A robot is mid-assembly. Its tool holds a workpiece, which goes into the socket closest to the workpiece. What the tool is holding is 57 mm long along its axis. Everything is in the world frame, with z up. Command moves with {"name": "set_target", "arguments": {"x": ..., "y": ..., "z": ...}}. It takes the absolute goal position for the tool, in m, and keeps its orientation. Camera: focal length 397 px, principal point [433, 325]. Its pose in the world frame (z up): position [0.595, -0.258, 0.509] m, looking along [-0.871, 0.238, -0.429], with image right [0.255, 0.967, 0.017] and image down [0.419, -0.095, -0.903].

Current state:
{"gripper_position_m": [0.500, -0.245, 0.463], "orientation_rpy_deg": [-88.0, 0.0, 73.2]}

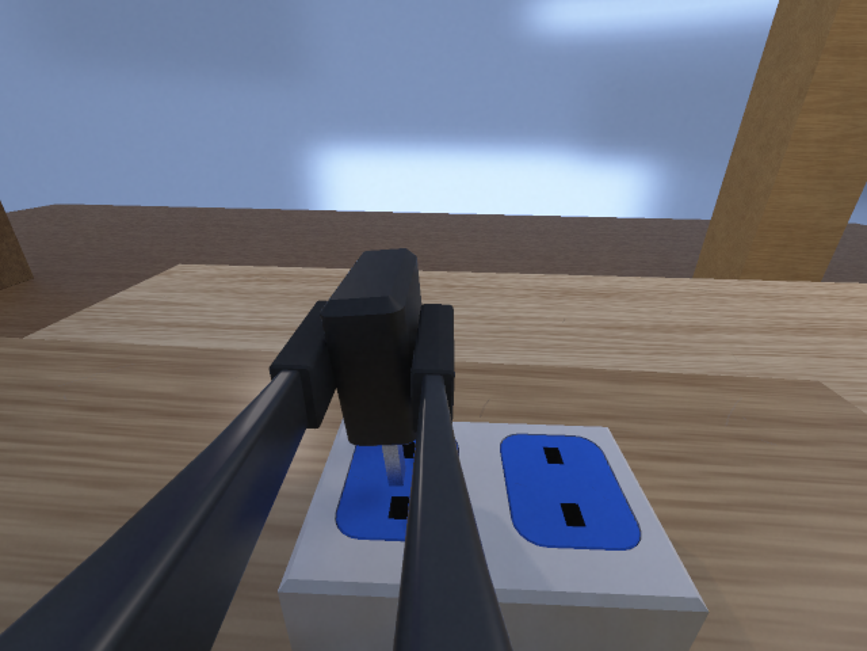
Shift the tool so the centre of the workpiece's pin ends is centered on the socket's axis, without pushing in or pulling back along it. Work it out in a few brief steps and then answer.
Now at [0.500, -0.245, 0.463]
Move by [0.005, -0.001, 0.000]
x: 0.500 + 0.005 = 0.505
y: -0.245 - 0.001 = -0.246
z: 0.463 + 0.000 = 0.463
Answer: {"name": "set_target", "arguments": {"x": 0.505, "y": -0.246, "z": 0.463}}
